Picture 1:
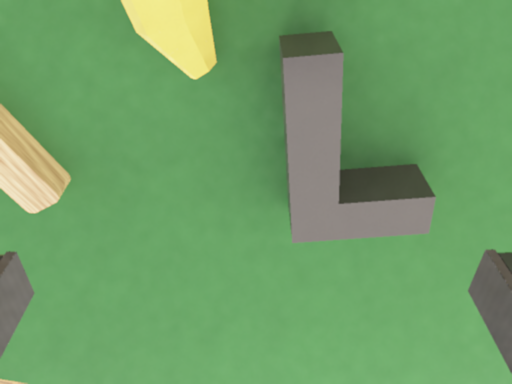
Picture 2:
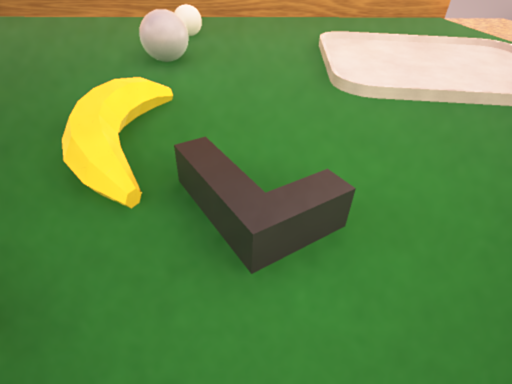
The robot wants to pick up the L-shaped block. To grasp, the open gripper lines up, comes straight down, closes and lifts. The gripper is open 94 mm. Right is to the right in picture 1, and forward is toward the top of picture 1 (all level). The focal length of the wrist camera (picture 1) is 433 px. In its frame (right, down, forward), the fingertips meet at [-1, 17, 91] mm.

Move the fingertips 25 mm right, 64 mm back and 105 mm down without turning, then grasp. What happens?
A finger hits the L-shaped block on the way in.

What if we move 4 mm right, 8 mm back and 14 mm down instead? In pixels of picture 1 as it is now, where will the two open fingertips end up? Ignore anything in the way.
[76, 253] and [458, 252]
